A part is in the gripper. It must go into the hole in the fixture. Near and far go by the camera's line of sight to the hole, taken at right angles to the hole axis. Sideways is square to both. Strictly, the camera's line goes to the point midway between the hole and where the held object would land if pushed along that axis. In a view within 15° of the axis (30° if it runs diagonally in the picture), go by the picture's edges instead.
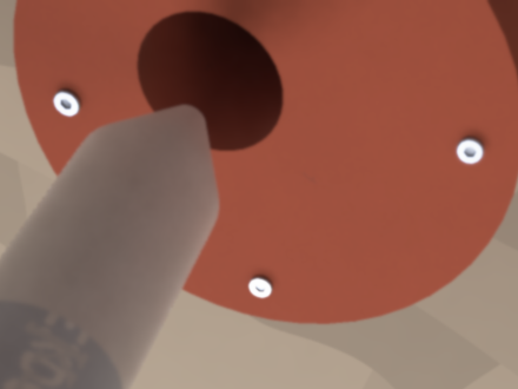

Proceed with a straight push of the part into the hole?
Yes. It's lined up and straight, so guide it straight in.
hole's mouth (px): (210, 84)
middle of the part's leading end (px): (188, 120)
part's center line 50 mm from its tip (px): (47, 352)
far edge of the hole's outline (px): (179, 136)
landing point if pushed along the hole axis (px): (210, 84)
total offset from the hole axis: 0.0 mm
